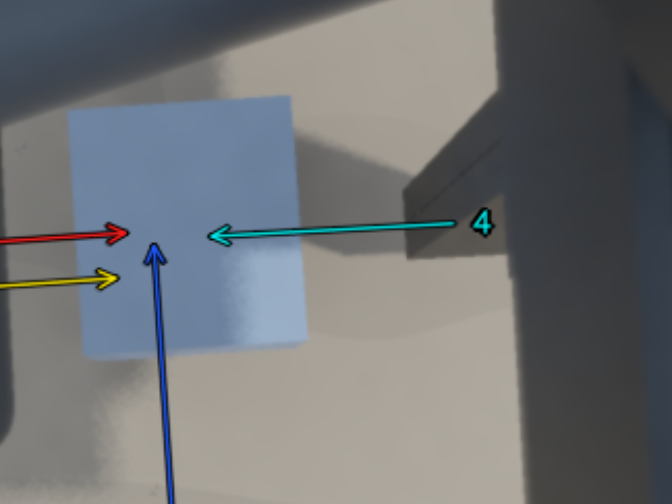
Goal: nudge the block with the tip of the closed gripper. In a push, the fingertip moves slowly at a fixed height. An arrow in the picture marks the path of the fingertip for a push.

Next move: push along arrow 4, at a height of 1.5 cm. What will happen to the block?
It slides along with almost no turn.
